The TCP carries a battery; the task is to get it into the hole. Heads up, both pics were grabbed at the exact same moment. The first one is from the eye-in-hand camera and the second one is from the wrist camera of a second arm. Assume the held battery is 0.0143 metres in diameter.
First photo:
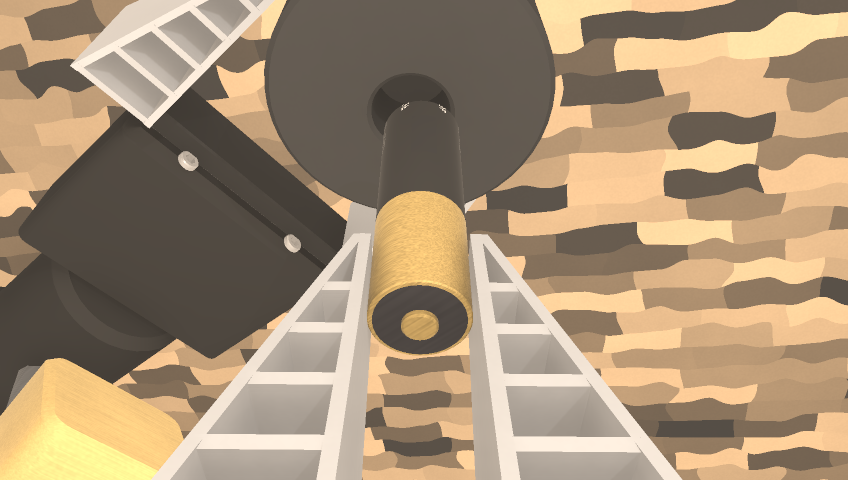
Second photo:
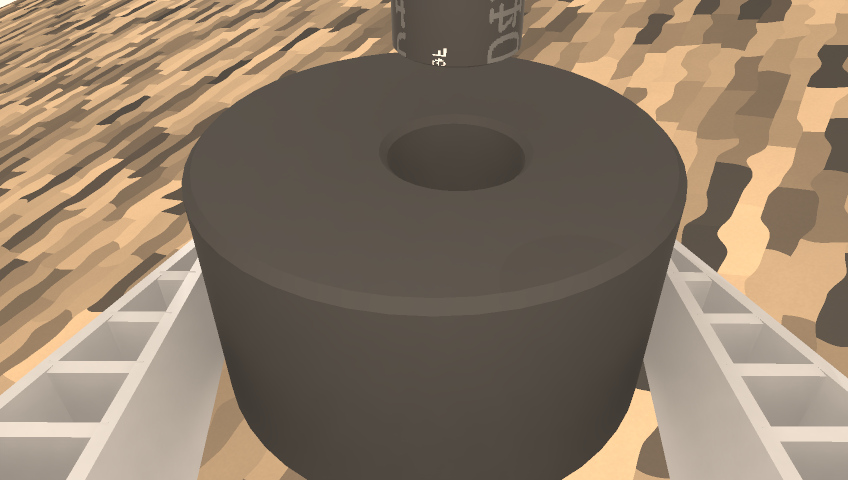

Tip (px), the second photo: [456, 44]
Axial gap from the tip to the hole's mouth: 11.6 mm
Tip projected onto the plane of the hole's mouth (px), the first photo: [421, 105]
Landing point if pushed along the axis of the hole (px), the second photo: [454, 136]
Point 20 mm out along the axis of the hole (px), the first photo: [409, 166]
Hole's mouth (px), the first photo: [410, 114]
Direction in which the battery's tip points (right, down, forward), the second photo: [0.01, 0.80, 0.60]
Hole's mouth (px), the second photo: [455, 149]
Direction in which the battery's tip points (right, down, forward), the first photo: [0.00, -0.63, 0.78]
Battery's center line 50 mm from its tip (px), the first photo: [419, 321]
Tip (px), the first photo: [421, 133]
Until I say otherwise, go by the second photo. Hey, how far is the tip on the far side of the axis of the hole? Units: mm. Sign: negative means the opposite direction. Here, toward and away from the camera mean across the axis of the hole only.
3.0
